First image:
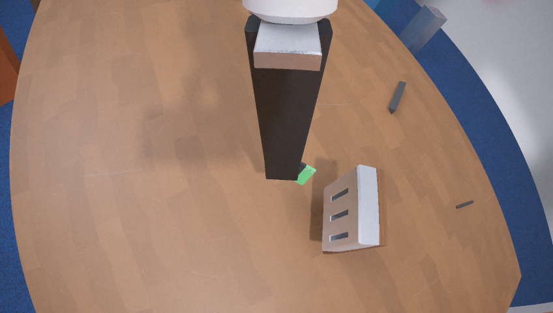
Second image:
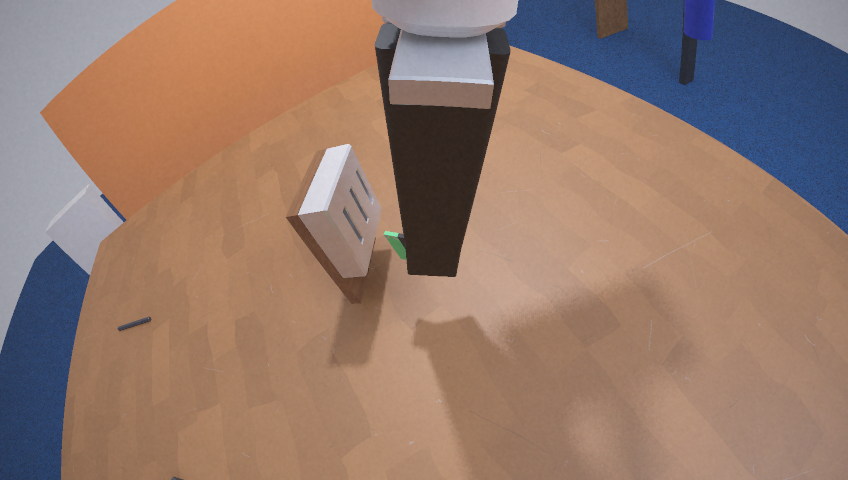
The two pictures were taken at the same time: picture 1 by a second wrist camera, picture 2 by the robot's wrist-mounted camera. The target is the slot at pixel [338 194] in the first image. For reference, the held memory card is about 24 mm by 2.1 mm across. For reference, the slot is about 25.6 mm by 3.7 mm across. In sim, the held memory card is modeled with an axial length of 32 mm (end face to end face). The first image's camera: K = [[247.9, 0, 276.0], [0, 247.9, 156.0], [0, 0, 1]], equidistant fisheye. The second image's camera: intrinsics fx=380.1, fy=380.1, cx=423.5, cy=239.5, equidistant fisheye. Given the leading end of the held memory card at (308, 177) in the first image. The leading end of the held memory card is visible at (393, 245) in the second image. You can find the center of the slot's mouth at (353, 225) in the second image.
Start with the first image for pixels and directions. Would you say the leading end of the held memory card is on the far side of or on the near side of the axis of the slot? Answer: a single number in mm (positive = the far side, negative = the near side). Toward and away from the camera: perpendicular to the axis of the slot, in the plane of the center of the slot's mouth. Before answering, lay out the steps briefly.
The first image: leading end at (308, 177), slot at (338, 194)
The second image: leading end at (393, 245), slot at (353, 225)
Let g be the gap along the axis, d the offset away from the first image's camera, and s the offset downward in the first image
s ≈ -8.4 mm
In the first image it looks 24.8 mm out along the axis: 0.88 g + 0.47 d + 0.01 s = 24.8
In the second image it looks 12.9 mm across the axis (down is positive): 0.92 d - 0.38 s = 12.9
Solving: g = 22.6 mm, d = 10.6 mm
Answer: 10.6
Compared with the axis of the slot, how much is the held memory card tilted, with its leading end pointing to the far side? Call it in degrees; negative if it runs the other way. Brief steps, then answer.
If it were straight, the held memory card would be seen about 69° from end-on
It's seen about 78° from end-on
Its tail end leans 78 - 69 = 9° to the far side, so its leading end points to the near side
Answer: -9
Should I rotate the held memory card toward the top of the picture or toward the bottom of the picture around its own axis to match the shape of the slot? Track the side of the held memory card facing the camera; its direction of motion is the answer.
Down
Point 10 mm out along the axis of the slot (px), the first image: (327, 192)
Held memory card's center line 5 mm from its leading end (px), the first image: (303, 174)
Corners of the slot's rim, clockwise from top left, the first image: (330, 196), (347, 187), (347, 192), (330, 201)
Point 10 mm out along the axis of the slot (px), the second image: (370, 223)
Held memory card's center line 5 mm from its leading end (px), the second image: (401, 247)
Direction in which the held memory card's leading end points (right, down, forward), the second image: [-0.88, -0.15, 0.45]
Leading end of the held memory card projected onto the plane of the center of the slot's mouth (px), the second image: (354, 249)
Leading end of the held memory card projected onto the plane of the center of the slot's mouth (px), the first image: (334, 182)
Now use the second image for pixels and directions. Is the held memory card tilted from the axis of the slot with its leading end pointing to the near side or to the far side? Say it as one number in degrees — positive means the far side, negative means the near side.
13
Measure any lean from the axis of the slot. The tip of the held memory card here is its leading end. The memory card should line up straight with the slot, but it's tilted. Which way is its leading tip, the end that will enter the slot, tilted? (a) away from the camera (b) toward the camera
a
